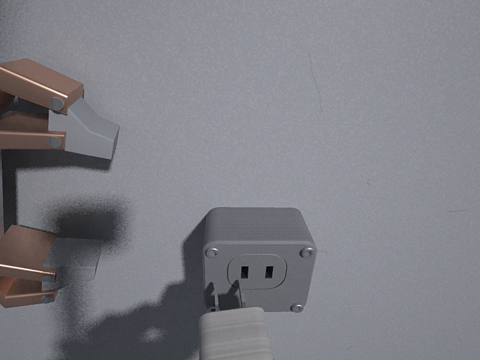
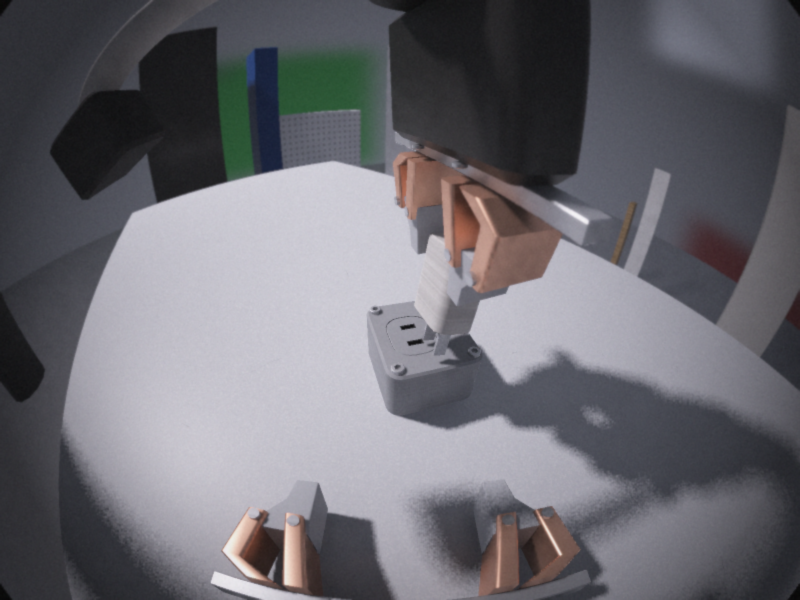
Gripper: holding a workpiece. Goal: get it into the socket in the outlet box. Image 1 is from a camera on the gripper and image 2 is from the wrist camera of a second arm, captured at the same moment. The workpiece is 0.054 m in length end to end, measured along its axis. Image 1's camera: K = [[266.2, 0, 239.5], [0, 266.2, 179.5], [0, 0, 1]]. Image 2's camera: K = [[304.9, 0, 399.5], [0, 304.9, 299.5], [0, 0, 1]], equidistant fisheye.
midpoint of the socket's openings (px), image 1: (256, 272)
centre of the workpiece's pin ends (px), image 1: (227, 285)
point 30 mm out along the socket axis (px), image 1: (264, 327)
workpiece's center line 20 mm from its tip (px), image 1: (232, 325)
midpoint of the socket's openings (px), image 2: (411, 334)
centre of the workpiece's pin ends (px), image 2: (432, 347)
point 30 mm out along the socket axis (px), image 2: (414, 286)
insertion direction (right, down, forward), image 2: [-0.03, 0.82, 0.58]
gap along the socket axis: 2.8 mm
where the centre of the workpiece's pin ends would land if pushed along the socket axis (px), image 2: (432, 351)
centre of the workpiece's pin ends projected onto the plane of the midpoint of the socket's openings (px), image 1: (227, 281)
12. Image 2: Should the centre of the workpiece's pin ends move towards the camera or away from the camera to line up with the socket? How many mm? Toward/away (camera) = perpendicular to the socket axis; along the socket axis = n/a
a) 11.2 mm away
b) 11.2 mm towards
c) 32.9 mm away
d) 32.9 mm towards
a
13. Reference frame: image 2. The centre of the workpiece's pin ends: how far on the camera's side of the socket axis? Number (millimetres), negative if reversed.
11.2
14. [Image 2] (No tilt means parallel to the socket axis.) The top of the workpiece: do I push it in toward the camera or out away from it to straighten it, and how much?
In toward the camera, 10 degrees
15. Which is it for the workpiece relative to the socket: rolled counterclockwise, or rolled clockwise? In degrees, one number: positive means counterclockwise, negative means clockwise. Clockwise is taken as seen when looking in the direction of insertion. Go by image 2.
2
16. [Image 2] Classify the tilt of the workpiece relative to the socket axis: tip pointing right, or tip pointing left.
left
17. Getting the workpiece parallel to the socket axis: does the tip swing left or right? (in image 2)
right
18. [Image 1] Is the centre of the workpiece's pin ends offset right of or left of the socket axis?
left
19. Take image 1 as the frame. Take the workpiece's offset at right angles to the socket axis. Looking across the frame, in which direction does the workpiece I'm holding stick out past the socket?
To the left.
